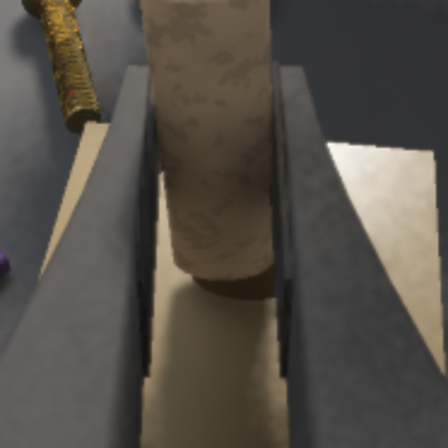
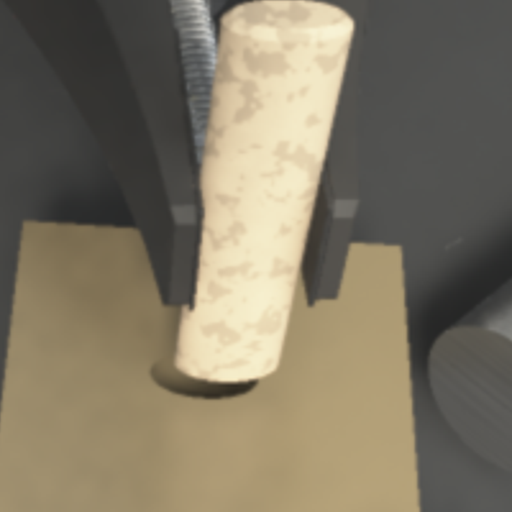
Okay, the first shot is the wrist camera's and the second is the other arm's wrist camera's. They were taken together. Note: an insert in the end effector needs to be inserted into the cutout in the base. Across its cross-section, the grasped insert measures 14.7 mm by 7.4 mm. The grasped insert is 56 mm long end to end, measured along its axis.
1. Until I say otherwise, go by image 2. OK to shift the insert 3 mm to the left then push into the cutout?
Not yet. Swing the insert's upper end 5.2 degrees toward the viewer, pivoting on its tip. Roll it 7.3 degrees clockwise, as seen from its upper end. Then make that move, and guide it straight in.
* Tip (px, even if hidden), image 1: (224, 260)
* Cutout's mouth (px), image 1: (243, 275)
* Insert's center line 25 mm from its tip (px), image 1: (216, 150)
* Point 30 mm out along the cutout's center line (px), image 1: (243, 127)
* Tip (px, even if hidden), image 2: (225, 366)
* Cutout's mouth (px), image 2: (204, 375)
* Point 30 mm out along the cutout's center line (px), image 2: (225, 227)
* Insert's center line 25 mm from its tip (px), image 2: (250, 230)
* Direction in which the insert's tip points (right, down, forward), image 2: [-0.07, 0.60, 0.80]
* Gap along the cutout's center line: 3 mm
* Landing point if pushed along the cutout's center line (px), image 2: (223, 377)
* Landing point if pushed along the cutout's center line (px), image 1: (224, 272)
